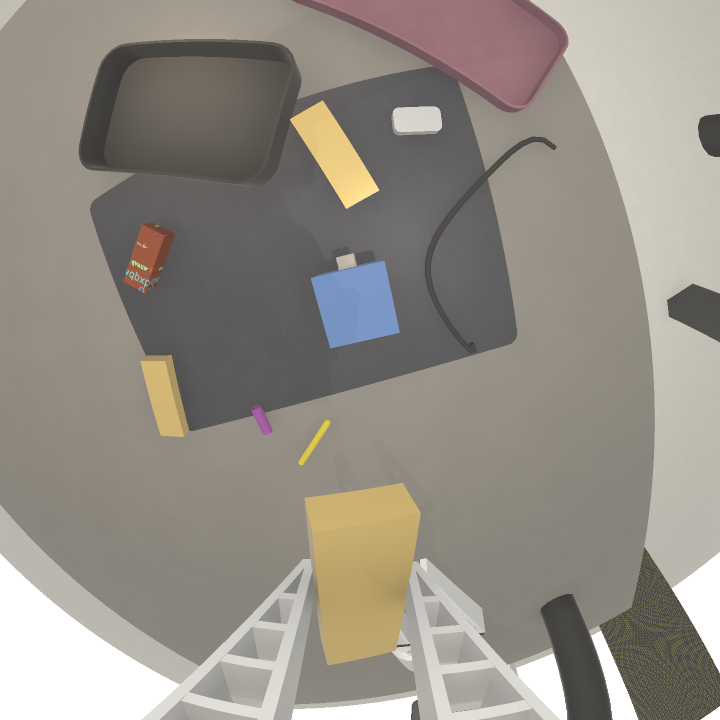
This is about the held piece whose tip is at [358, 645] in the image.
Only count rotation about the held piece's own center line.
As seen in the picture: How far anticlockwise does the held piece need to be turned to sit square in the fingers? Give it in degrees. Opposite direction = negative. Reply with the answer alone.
-16
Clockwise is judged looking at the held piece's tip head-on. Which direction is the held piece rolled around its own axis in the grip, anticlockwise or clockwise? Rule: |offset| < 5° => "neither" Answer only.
Clockwise
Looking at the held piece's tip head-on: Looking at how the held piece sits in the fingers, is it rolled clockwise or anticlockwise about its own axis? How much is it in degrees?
Clockwise, 16°
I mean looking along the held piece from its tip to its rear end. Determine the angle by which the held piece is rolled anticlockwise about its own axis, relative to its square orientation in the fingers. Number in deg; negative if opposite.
-16
